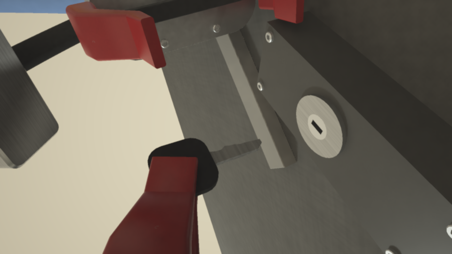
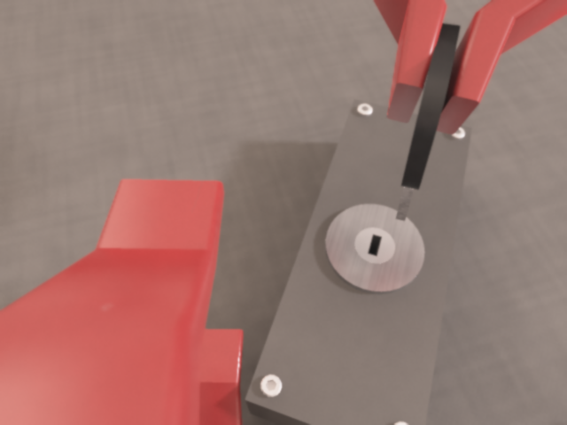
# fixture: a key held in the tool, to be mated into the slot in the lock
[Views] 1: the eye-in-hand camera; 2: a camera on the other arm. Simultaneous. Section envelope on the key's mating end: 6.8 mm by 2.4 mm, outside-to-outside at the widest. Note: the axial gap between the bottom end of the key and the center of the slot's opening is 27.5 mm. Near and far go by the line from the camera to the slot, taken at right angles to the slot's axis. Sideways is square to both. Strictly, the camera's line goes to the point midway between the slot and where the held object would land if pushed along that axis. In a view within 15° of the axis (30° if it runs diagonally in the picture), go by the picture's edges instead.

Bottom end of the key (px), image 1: (260, 141)
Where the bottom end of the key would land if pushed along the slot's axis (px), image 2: (380, 262)
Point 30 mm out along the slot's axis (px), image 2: (396, 192)
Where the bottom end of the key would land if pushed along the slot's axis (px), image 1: (308, 122)

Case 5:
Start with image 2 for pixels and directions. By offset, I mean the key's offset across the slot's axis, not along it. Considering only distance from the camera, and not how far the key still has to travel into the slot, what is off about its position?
It is too close to the camera

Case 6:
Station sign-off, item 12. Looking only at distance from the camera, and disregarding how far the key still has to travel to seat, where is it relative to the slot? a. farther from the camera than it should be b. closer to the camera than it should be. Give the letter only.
b
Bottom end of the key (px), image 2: (401, 216)

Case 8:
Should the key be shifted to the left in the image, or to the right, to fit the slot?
It should be shifted to the left.

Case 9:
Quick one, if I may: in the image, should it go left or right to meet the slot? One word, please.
left
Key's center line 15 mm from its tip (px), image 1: (231, 151)
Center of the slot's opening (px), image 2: (374, 245)
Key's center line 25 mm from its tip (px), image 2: (417, 153)
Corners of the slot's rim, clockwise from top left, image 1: (312, 119), (322, 131), (320, 134), (311, 123)
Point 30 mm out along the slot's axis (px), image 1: (262, 149)
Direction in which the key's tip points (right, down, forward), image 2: [0.08, 0.55, 0.83]
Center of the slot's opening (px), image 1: (316, 127)

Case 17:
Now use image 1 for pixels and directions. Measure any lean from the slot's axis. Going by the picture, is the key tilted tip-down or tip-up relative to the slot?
tip-down

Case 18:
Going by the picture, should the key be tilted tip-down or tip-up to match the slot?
tip-up

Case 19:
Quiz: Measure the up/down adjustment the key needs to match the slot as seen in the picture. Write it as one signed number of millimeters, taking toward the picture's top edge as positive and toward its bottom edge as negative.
-3.6 mm

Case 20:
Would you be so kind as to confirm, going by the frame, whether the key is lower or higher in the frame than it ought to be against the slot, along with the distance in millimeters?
Higher, 3.6 mm

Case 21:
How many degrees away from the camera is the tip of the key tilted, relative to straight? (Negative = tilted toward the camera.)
5°
